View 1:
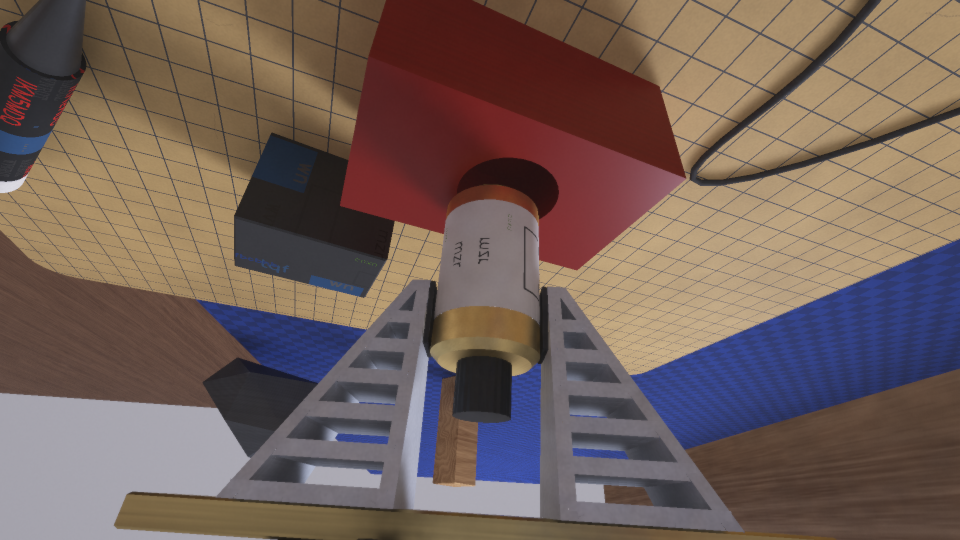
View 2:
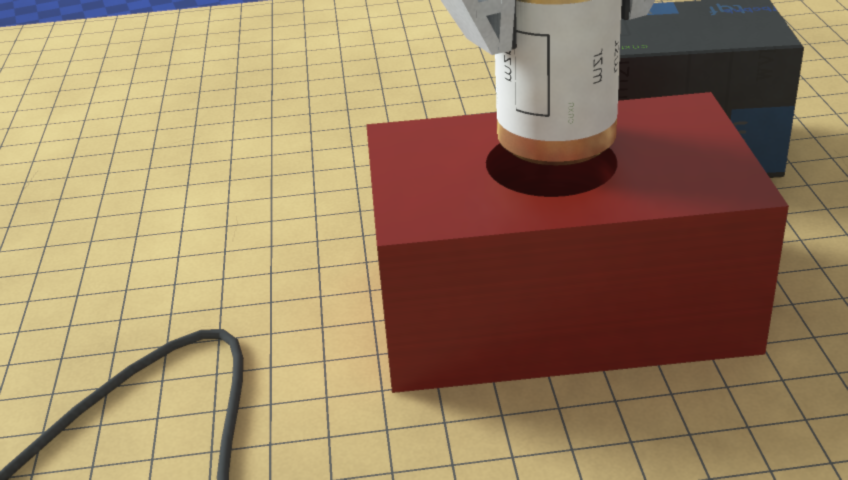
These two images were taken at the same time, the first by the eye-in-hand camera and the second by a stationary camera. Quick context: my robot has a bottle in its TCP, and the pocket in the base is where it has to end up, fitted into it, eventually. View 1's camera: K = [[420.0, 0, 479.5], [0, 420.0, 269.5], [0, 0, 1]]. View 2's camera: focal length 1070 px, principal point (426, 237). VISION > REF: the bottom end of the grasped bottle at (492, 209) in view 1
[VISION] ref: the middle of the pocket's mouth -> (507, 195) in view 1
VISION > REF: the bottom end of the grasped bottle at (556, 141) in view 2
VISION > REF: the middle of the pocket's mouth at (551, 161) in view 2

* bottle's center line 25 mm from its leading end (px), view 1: (488, 286)
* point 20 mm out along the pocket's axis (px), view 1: (506, 254)
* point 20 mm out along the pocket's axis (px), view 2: (551, 79)
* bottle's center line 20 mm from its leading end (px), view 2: (556, 57)
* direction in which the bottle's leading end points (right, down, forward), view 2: [0.06, 0.84, 0.53]
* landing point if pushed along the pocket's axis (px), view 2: (556, 149)
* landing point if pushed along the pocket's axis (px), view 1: (492, 204)
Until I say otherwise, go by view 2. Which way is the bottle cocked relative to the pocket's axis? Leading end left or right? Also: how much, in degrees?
0°
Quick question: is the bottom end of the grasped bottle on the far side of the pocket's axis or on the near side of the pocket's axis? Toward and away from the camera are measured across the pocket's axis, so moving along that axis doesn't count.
far side
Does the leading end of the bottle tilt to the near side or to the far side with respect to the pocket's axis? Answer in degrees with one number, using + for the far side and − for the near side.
-2
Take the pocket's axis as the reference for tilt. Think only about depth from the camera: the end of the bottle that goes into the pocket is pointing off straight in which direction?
Toward the camera
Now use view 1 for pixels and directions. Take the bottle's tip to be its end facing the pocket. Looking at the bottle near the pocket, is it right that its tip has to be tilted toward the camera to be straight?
No
